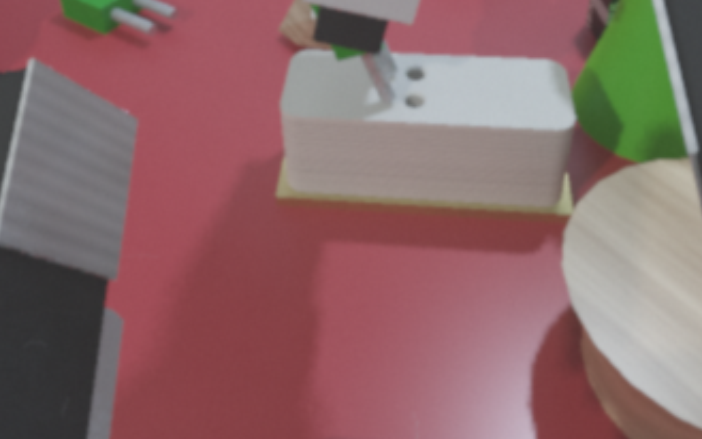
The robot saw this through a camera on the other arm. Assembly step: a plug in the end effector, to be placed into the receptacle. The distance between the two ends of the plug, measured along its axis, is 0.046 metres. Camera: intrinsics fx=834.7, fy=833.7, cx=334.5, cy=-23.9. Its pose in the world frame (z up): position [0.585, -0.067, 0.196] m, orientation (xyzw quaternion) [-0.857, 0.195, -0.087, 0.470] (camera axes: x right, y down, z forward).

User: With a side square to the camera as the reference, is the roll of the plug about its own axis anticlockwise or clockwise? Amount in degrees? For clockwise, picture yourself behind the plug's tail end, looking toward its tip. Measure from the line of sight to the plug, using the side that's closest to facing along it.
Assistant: clockwise, 19°
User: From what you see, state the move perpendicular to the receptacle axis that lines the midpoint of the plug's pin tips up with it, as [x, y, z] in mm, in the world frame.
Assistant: [7.2, -2.2, 0.0]
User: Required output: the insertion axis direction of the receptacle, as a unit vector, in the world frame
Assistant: [0.00, 0.00, -1.00]
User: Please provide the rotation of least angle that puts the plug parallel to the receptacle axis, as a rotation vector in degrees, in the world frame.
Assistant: [12, 17, 0]
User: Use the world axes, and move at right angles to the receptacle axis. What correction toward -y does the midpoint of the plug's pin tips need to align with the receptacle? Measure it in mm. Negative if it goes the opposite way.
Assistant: 2.2
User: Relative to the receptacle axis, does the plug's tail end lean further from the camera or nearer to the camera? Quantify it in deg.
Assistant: further, 3°
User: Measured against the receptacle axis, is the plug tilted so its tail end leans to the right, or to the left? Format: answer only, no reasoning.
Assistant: left
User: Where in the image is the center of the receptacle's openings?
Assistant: (414, 86)
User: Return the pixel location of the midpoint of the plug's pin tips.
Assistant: (389, 84)
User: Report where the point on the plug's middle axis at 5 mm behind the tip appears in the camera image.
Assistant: (383, 71)
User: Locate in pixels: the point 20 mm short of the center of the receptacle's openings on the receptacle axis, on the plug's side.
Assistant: (416, 31)
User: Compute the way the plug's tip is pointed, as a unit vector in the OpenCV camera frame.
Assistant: [0.38, 0.81, 0.45]
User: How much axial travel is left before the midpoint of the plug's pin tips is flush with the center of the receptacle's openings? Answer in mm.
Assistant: 1.7 mm
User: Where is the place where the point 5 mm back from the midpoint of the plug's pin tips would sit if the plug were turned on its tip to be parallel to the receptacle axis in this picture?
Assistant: (389, 71)
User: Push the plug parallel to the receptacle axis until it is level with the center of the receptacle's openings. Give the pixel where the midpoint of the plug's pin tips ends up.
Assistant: (389, 89)
